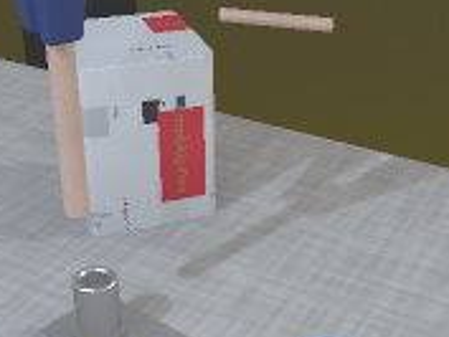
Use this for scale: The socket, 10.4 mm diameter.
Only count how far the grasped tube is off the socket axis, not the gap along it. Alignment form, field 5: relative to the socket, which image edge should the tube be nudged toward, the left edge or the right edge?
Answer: Right edge
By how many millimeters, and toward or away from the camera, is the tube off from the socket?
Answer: 4.1 mm away from the camera.
